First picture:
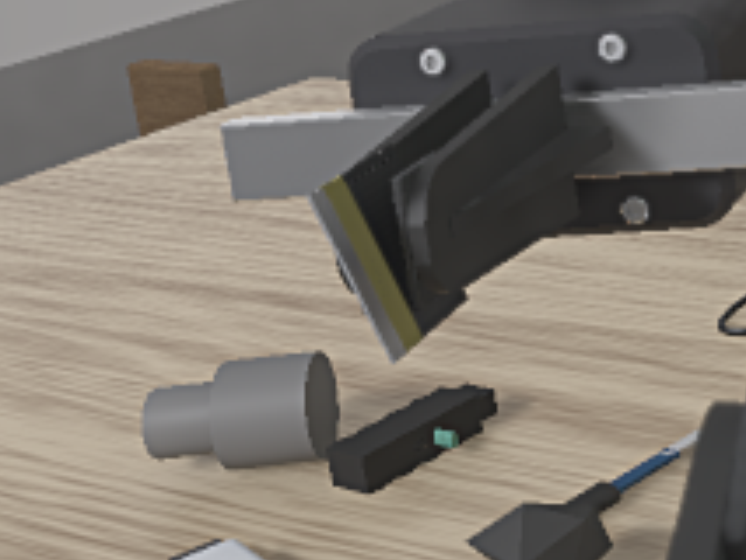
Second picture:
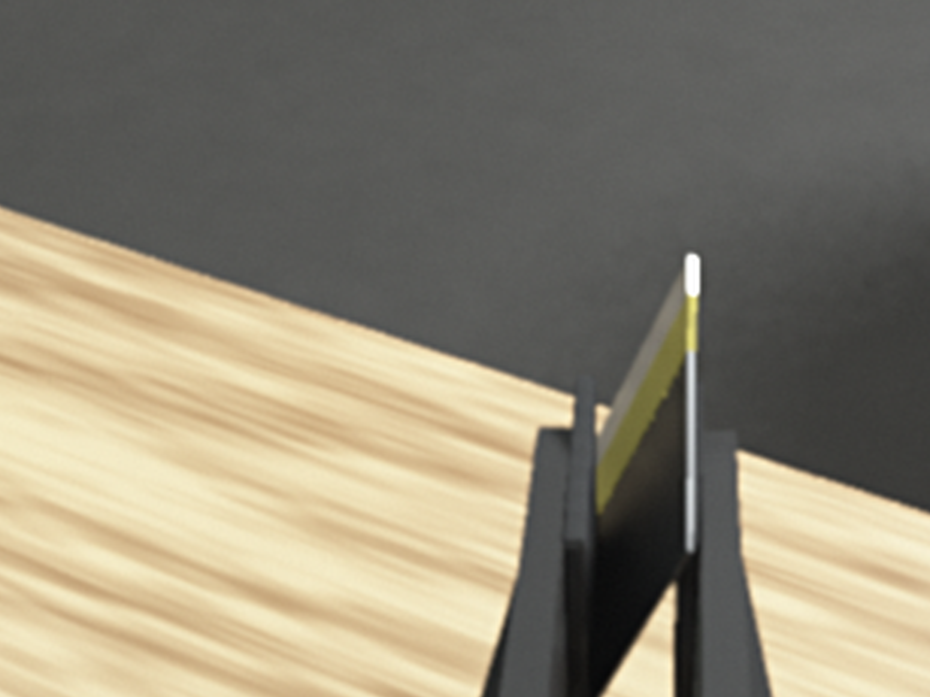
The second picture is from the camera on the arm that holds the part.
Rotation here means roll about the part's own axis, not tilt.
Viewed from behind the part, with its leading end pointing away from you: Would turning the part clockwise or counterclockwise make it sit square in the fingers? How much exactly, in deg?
18 degrees counterclockwise
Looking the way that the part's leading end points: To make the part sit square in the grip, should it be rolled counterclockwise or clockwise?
Counterclockwise
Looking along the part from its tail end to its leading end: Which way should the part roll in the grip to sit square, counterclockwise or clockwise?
Counterclockwise
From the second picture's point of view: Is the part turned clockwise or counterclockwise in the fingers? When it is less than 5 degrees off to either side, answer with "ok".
Clockwise
